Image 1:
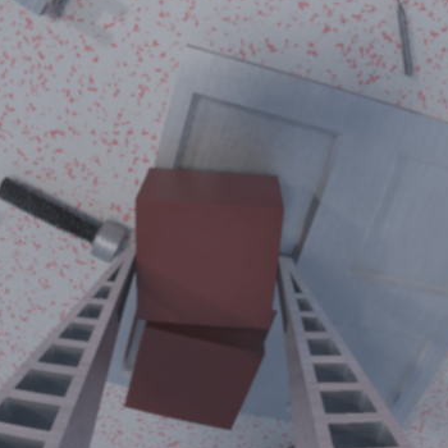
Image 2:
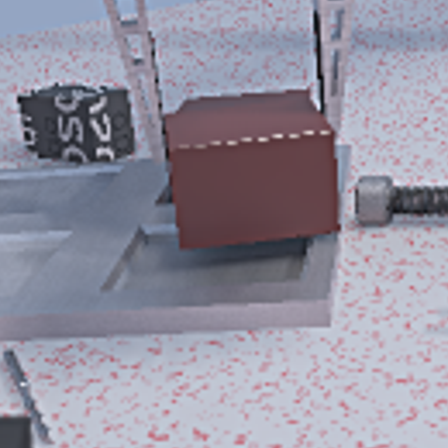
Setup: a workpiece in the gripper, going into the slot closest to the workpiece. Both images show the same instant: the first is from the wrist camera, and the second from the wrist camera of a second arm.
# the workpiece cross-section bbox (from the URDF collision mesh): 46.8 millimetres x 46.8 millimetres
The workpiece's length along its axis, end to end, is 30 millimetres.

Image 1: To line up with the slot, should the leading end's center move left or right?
Right
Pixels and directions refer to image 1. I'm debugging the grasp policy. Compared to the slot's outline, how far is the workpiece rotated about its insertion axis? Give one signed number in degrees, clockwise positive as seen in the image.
-12°
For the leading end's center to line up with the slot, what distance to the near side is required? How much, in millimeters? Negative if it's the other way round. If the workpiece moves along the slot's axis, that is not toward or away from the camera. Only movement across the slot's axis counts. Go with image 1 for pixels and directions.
17
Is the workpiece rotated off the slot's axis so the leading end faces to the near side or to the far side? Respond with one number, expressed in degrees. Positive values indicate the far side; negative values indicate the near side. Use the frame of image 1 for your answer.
0
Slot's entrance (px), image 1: (247, 185)
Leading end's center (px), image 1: (210, 228)
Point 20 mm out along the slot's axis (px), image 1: (249, 207)
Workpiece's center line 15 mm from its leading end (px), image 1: (208, 247)
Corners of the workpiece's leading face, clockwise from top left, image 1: (149, 166), (278, 175), (266, 284), (149, 276)
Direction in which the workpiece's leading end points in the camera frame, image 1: [0.03, -0.26, 0.96]
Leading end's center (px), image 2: (252, 218)
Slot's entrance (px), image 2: (215, 250)
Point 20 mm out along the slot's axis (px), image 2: (208, 184)
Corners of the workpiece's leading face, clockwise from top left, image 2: (173, 205), (315, 189), (340, 232), (179, 251)
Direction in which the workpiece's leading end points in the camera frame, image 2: [0.09, 0.90, 0.42]
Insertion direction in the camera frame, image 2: [0.10, 0.90, 0.42]
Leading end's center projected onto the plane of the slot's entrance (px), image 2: (253, 227)
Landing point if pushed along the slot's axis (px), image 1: (210, 225)
